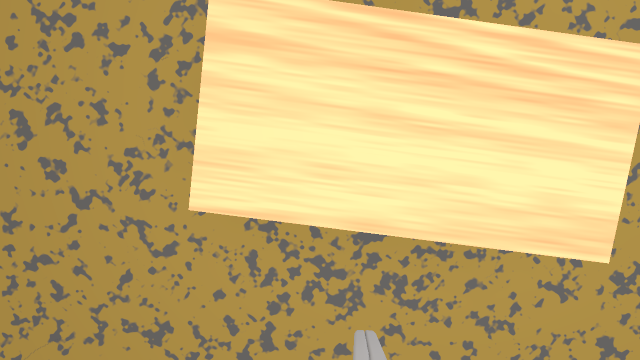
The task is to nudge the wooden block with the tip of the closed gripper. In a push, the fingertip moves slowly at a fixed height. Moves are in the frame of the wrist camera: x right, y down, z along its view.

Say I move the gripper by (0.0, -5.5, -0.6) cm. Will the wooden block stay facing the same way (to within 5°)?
No.

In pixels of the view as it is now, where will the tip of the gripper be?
(365, 161)

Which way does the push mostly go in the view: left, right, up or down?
up

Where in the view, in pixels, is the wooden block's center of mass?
(392, 130)

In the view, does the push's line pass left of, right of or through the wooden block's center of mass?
Left of it

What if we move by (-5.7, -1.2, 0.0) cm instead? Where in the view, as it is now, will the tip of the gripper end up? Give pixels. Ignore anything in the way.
(186, 296)
